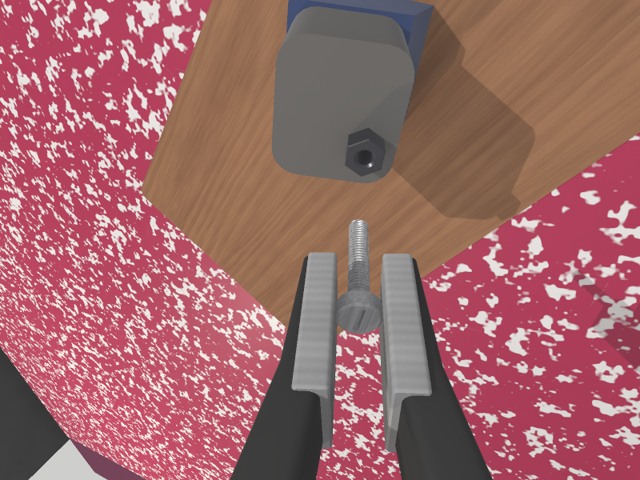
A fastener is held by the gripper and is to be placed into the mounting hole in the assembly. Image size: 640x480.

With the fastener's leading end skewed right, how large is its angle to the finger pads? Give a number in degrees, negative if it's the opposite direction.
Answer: 0.0
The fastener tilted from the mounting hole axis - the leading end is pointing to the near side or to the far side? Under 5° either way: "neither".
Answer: neither
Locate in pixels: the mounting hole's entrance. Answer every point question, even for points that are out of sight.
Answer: (364, 158)
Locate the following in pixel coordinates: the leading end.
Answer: (358, 226)
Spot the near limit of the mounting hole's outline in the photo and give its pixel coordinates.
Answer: (364, 151)
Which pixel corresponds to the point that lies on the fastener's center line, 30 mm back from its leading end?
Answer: (358, 297)
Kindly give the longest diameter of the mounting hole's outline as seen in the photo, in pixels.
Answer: 17 px
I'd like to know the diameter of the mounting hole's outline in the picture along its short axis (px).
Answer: 15 px
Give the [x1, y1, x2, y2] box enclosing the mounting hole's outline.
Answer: [356, 151, 373, 166]
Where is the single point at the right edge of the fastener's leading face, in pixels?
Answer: (367, 226)
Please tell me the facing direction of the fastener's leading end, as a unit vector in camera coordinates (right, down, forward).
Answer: [0.07, -0.62, 0.78]
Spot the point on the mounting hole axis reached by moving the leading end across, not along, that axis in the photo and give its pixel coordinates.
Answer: (366, 226)
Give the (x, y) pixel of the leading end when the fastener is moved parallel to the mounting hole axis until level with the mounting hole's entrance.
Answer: (358, 159)
